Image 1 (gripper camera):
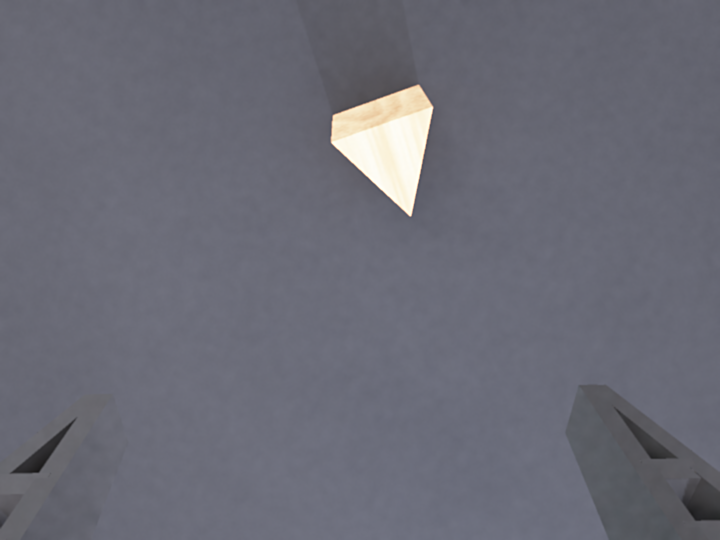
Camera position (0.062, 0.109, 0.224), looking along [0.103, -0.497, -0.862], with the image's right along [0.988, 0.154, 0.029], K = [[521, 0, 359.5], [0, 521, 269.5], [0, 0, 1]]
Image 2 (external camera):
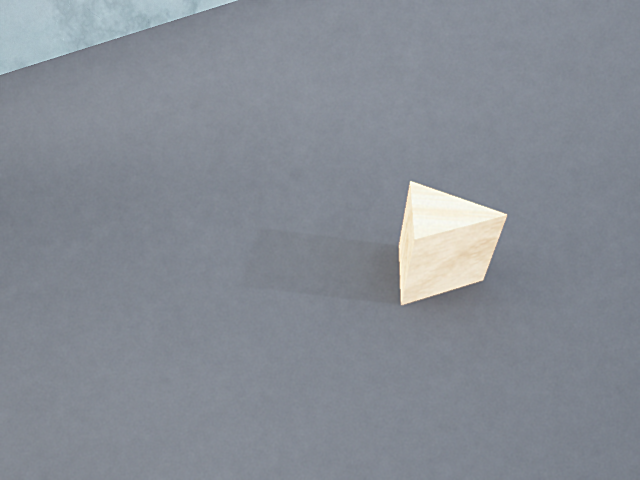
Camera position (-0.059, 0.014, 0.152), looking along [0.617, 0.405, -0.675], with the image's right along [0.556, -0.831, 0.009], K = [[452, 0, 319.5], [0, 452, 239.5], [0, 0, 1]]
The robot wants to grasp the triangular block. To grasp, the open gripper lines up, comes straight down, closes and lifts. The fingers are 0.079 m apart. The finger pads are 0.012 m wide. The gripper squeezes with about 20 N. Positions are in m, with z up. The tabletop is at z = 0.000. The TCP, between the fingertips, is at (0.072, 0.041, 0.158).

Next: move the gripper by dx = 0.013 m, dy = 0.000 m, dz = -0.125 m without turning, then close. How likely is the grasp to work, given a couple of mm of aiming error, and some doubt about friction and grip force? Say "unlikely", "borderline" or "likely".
borderline
